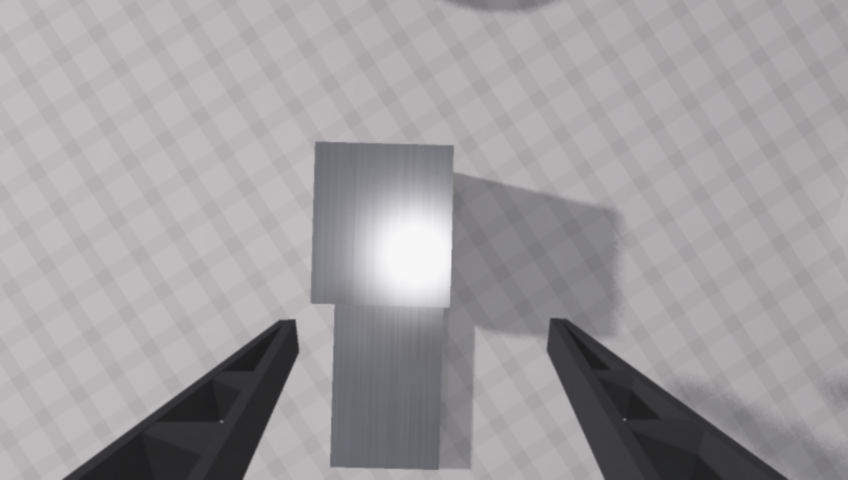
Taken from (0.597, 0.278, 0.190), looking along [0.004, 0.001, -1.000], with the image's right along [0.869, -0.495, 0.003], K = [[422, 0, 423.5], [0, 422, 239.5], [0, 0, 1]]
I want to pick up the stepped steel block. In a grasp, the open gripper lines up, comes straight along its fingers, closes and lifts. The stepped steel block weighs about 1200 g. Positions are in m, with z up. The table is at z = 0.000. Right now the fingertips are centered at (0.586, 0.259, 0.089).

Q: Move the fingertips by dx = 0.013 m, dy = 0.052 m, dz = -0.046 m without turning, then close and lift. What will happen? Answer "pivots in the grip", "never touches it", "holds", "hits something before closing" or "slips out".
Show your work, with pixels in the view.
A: Open fingertips: (294, 157) and (465, 157)
Their height above the table: 0.043 m
Way in: clear.
The fingers overlap it by 0.008 m from their tips.
Width at the pads: 0.046 m
Once gripped, the pads press on it head-on.
Weight: about 1200 g
Center of mass: (388, 262)
That's more twist than the pads can resist.
Answer: pivots in the grip

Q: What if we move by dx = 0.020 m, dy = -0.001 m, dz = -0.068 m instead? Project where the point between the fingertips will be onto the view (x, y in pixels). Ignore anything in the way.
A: (466, 274)

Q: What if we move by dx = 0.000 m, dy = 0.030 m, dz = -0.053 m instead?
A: (382, 231)

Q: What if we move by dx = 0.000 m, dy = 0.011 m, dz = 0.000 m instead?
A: (400, 295)

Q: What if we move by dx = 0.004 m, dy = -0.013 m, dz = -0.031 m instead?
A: (455, 342)
